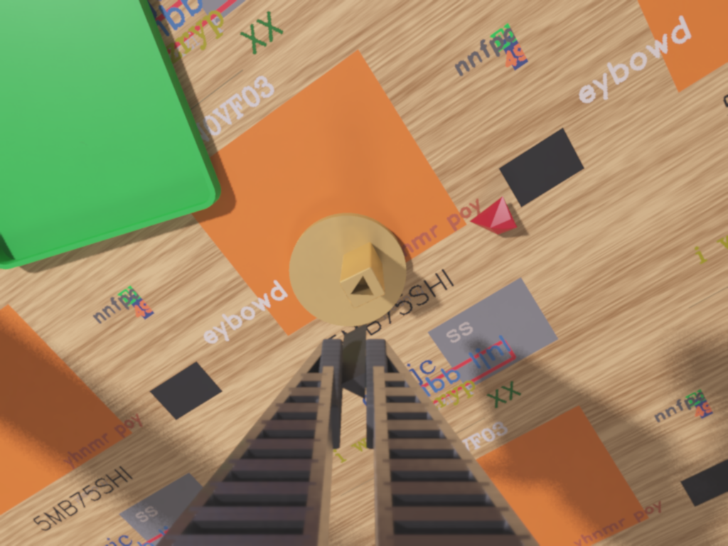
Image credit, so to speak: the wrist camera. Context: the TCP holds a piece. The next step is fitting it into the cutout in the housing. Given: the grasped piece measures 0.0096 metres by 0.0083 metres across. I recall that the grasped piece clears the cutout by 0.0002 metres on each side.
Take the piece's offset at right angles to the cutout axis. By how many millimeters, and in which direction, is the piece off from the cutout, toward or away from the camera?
3.0 mm away from the camera
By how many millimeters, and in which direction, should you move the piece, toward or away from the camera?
3.0 mm toward the camera
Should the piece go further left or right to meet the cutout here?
right
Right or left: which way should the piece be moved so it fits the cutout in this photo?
right
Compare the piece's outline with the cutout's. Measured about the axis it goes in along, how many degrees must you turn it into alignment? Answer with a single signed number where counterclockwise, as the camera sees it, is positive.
+27 degrees
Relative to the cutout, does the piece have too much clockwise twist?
Yes.
